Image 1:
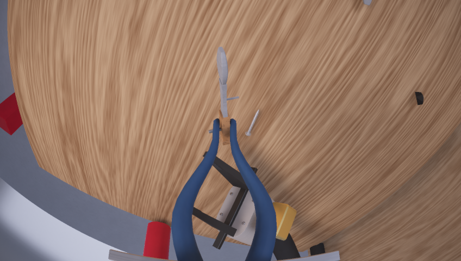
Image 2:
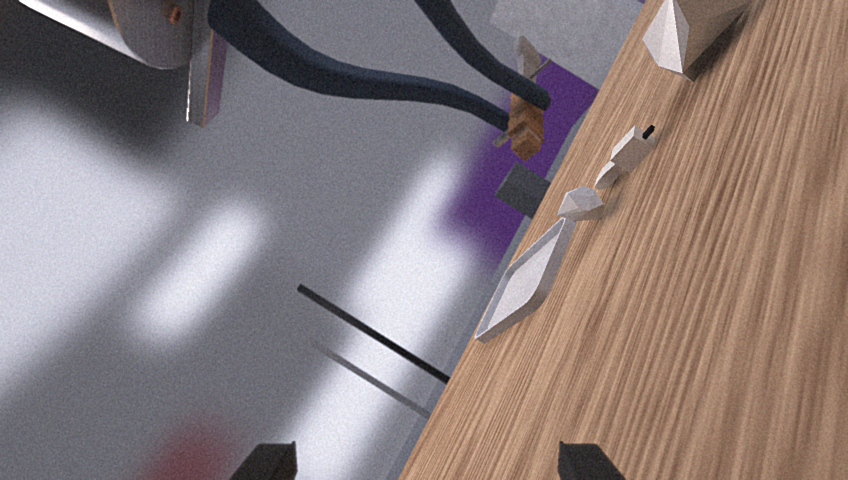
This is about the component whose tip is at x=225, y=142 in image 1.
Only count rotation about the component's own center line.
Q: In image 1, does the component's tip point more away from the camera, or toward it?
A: away
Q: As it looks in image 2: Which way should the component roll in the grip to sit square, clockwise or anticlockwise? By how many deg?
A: anticlockwise, 14.8°
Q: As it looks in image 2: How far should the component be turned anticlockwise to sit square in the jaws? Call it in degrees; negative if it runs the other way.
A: 14.8
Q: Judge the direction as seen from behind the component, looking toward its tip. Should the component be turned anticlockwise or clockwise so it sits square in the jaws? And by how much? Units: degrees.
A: clockwise, 14.8°
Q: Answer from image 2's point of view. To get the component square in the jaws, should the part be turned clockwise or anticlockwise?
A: anticlockwise
